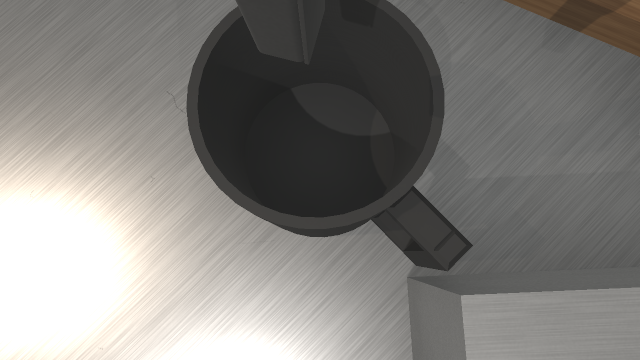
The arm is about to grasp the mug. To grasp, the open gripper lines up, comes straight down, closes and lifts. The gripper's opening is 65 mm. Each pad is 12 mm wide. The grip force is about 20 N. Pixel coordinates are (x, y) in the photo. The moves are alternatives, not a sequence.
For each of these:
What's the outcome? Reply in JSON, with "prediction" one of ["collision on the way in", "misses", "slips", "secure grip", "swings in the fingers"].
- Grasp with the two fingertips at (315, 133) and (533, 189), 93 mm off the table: {"prediction": "misses"}
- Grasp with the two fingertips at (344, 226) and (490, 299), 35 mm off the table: {"prediction": "collision on the way in"}
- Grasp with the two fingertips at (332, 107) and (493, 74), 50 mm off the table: {"prediction": "secure grip"}
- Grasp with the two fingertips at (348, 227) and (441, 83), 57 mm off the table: {"prediction": "collision on the way in"}
